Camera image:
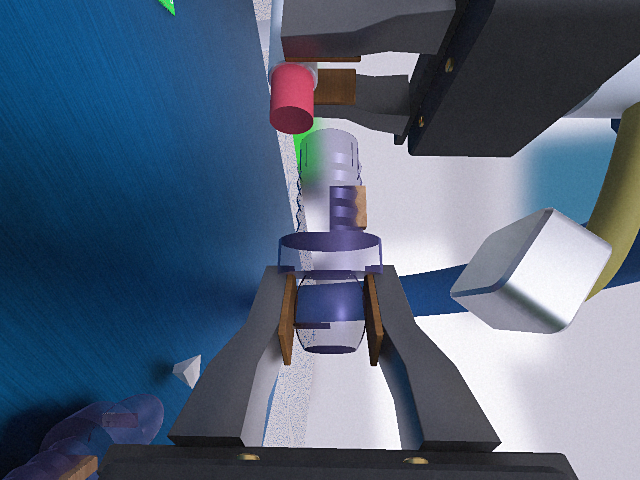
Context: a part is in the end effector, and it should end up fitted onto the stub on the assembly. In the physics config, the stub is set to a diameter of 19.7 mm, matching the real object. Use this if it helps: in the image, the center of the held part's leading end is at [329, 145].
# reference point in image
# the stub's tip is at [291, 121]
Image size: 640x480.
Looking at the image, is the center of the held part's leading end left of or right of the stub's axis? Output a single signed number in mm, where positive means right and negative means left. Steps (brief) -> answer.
Leading end at [329, 145], stub at [291, 121]
Gap along the axis ≈ 9.1 mm
Pushed straight on, it lands at [329, 128]
Its miss has a component of 37.5 px right
Scale that way ≈ 2.19 px/mm
Offset = 37.5 / 2.19 = 17.1 mm
Final answer: 17.1
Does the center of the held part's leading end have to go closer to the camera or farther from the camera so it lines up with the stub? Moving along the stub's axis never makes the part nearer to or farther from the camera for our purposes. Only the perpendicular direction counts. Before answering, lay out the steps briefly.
Leading end at [329, 145], stub at [291, 121]
Gap along the axis ≈ 9.1 mm
Pushed straight on, it lands at [329, 128]
Its miss has a component of 6.0 px farther from the camera
Scale that way ≈ 1.38 px/mm
Offset = 6.0 / 1.38 = 4.3 mm
Final answer: closer
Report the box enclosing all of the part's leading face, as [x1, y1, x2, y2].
[300, 128, 358, 160]
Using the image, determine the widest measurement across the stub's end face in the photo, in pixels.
44
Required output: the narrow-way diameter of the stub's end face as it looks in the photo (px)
28
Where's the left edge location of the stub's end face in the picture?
[269, 120]
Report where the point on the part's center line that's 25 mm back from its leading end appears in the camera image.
[329, 197]
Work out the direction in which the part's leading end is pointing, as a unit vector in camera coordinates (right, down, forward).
[0.00, -0.98, 0.22]
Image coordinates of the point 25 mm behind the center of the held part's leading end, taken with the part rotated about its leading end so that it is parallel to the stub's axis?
[329, 197]
